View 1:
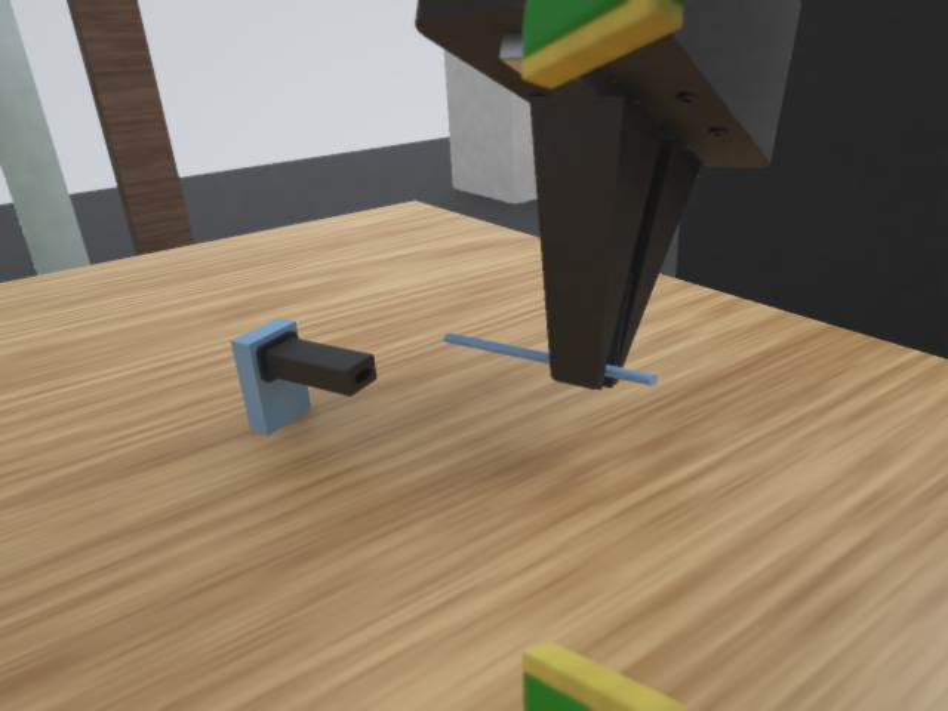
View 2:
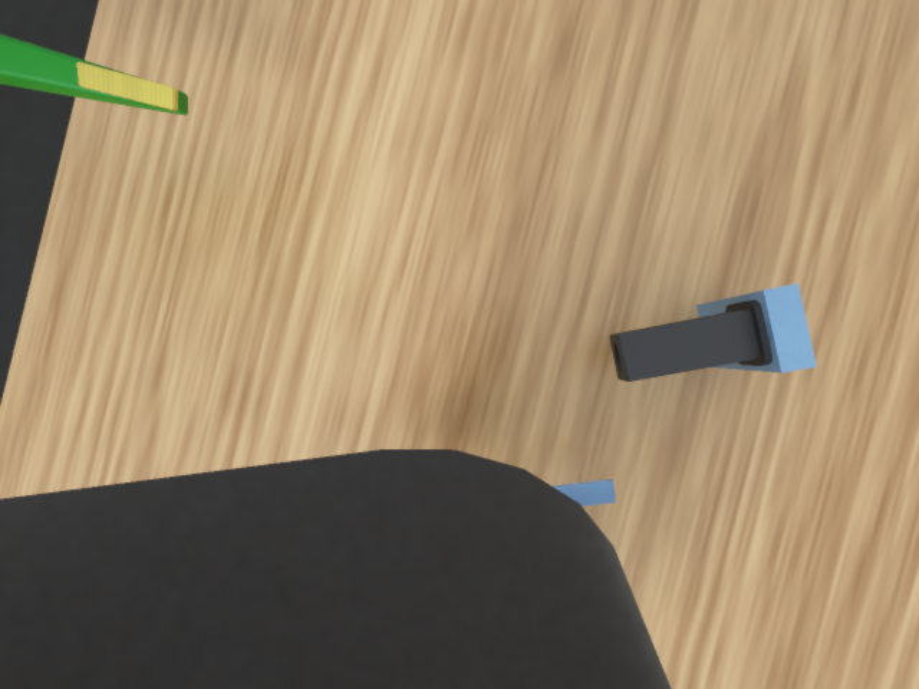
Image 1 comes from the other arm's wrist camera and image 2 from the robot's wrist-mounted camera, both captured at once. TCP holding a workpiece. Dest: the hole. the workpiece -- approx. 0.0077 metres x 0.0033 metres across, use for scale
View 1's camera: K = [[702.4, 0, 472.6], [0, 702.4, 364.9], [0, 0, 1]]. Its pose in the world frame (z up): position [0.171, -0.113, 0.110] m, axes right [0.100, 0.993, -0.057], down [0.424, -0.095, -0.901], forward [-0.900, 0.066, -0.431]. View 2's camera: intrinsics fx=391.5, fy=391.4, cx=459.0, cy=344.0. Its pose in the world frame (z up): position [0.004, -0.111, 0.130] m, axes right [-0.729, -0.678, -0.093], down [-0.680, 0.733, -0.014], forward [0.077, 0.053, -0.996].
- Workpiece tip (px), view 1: [449, 337]
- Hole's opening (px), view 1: [363, 375]
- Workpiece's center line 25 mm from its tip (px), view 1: [514, 351]
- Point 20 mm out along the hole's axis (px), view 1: [417, 388]
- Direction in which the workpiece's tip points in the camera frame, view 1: [-0.84, -0.19, 0.51]
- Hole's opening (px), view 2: [617, 357]
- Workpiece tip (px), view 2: [613, 491]
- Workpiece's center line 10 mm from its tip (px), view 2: [576, 495]
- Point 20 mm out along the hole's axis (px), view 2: [545, 371]
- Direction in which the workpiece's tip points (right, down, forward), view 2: [0.98, -0.15, -0.09]
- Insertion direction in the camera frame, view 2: [0.98, -0.19, -0.09]
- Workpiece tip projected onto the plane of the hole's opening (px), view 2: [643, 486]
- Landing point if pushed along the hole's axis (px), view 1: [429, 334]
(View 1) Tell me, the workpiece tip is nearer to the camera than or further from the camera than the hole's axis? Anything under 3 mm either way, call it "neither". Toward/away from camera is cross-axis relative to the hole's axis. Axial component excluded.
Further
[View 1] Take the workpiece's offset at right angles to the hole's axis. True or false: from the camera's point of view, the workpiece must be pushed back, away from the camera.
False
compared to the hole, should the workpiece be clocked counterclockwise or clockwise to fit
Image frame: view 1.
counterclockwise
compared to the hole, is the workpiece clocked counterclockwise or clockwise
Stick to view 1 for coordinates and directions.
clockwise
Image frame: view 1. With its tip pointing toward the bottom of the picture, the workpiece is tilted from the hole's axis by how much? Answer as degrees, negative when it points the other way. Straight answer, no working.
-1
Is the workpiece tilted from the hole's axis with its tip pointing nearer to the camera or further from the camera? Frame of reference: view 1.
Further
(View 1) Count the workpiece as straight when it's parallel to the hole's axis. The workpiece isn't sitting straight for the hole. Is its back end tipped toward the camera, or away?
Toward
